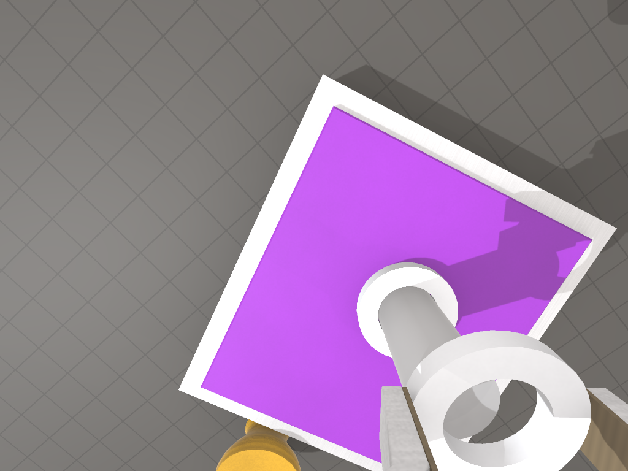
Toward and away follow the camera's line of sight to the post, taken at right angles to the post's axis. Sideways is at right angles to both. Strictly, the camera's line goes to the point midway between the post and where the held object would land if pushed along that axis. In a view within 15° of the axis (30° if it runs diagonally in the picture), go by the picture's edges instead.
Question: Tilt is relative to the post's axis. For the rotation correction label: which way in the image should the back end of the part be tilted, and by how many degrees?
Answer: Right, 3°

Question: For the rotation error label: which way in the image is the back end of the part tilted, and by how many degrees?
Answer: Left, 3°

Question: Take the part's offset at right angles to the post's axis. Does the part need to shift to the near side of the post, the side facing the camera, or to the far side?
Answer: far

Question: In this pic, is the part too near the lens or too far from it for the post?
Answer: Too near

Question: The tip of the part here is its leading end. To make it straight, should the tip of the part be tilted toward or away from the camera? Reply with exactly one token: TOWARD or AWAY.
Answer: AWAY

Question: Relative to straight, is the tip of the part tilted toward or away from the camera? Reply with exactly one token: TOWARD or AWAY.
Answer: TOWARD

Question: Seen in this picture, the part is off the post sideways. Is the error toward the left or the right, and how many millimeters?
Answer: Toward the right, 6.6 mm

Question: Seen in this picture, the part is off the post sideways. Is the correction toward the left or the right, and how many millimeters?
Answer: Toward the left, 6.6 mm

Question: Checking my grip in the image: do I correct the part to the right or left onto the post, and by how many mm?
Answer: Left, 6.6 mm
